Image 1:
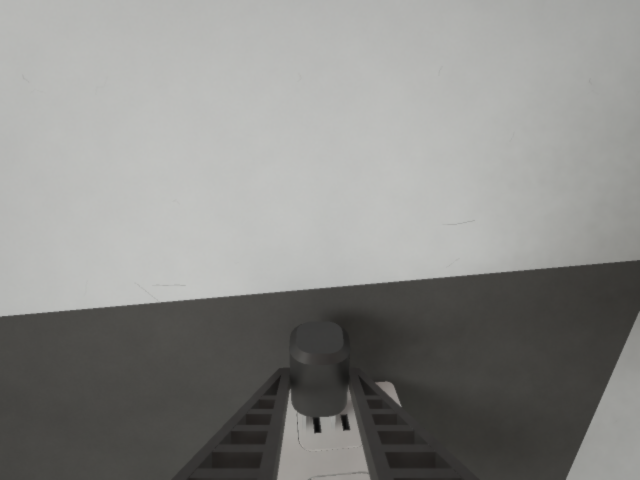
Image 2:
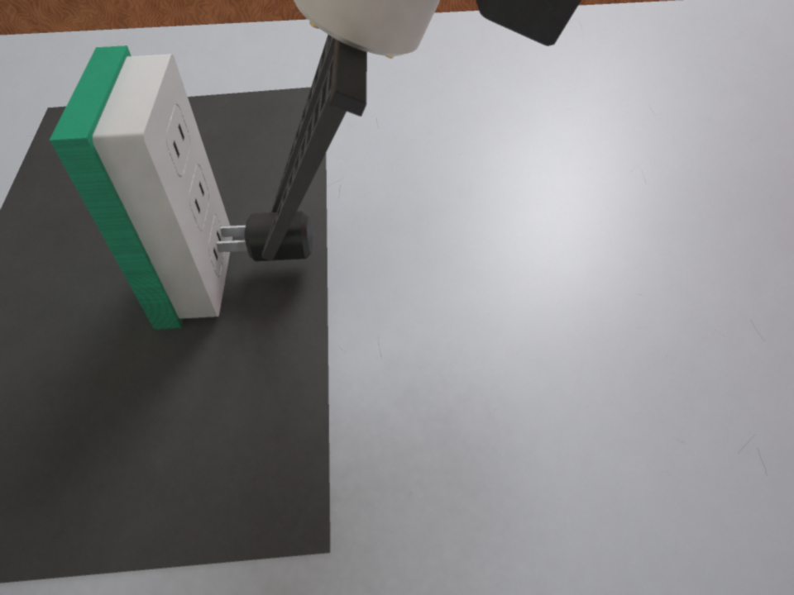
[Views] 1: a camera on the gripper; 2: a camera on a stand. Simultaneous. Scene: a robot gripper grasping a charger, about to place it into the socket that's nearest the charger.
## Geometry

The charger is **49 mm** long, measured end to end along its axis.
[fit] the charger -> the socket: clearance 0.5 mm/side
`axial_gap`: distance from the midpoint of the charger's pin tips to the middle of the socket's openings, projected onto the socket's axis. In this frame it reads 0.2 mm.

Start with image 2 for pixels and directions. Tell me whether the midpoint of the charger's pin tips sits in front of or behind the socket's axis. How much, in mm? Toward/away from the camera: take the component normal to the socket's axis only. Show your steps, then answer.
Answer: Image 2: tip at [219, 239], socket at [217, 245]
Image 1: tip at [318, 422], socket at [331, 423]
Let g be the gap along the axis, d the offset away from image 2's camera, and s the offset downward in image 2
s ≈ -3.2 mm
In image 2 it looks 1.4 mm out along the axis: 0.96 g + 0.27 d = 1.4
In image 1 it looks -5.6 mm across the axis (right is positive): -0.82 d + 0.58 s = -5.6
Solving: g = 0.2 mm, d = 4.6 mm
So: 4.6 mm behind
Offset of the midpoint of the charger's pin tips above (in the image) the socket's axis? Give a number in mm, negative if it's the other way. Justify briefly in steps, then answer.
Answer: Tip at [219, 239], socket at [217, 245]
Gap along the axis ≈ 0.2 mm
Pushed straight in, it lands at [219, 239]
Its miss has a component of 6.0 px toward the top of the picture
Scale that way ≈ 1.86 px/mm
Offset = 6.0 / 1.86 = 3.2 mm
So: +3.2
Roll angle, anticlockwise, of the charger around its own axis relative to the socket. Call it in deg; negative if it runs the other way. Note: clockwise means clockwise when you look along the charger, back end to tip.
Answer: -5
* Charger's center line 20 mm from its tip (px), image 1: [319, 390]
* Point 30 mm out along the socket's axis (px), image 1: [332, 374]
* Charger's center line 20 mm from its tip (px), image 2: [256, 237]
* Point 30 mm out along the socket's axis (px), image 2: [273, 242]
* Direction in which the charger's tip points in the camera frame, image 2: [-1.00, 0.05, 0.01]
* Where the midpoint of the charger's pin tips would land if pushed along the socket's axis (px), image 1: [318, 422]
